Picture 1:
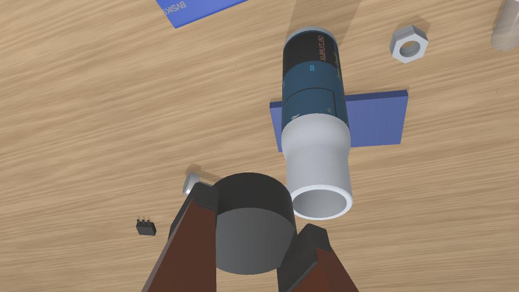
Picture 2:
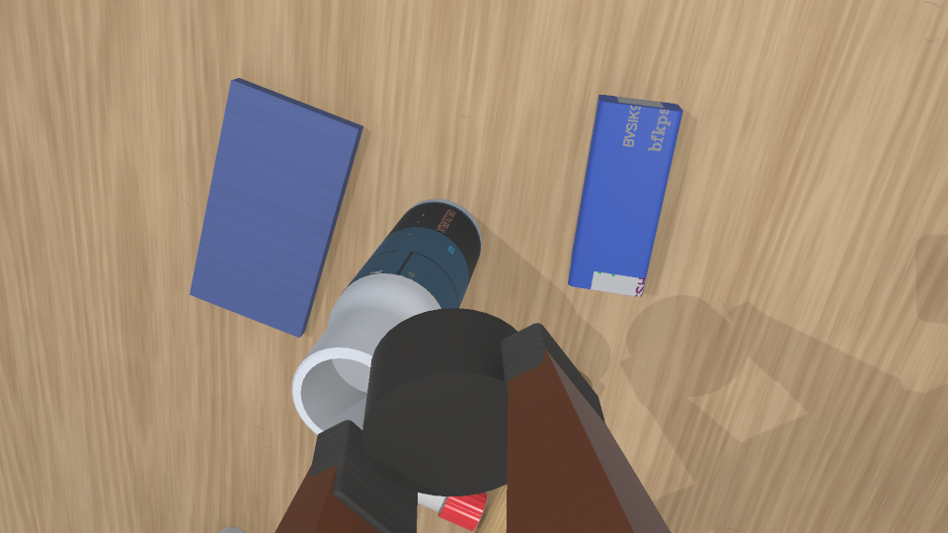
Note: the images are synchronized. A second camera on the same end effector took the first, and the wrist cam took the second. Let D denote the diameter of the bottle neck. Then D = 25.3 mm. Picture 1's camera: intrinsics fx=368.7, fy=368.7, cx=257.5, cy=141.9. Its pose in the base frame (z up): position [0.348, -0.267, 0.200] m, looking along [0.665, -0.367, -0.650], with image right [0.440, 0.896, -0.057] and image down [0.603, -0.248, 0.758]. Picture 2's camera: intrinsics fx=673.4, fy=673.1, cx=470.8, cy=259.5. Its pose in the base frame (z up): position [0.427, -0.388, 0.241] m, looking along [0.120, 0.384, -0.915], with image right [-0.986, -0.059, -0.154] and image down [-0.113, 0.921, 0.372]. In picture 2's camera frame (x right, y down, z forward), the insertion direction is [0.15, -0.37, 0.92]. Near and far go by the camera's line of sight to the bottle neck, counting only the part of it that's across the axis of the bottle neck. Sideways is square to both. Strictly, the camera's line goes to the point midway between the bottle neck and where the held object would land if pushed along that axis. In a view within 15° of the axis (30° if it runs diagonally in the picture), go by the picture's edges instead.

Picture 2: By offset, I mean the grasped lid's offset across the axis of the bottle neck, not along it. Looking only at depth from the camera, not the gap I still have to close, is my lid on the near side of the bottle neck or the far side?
It's on the near side.
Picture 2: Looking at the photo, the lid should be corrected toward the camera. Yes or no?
No
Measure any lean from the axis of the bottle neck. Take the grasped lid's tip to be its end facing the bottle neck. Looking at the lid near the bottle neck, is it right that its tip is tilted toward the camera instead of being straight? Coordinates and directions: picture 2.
Yes
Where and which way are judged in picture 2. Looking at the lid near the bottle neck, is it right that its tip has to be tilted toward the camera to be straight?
No
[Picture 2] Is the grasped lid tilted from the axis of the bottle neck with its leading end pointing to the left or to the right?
Left
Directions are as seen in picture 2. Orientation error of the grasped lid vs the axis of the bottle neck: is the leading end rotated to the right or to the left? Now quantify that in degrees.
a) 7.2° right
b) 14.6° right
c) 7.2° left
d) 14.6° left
d
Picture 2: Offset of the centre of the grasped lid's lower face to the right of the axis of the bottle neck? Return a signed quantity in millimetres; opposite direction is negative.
16.3
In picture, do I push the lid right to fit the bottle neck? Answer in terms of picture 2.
No
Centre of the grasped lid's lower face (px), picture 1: [248, 206]
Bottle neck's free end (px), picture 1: [319, 204]
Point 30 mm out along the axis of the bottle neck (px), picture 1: [323, 283]
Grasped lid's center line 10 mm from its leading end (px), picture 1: [248, 228]
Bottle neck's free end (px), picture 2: [347, 401]
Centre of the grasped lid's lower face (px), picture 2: [452, 371]
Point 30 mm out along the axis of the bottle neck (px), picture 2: [290, 499]
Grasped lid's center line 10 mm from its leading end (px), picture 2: [453, 411]
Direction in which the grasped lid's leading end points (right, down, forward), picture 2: [-0.03, -0.56, 0.83]
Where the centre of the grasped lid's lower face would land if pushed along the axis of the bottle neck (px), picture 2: [462, 343]
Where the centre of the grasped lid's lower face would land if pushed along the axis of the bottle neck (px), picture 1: [250, 180]
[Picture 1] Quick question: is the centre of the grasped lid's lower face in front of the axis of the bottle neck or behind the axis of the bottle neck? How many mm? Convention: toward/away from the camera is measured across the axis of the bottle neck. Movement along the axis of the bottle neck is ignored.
15.0 mm in front
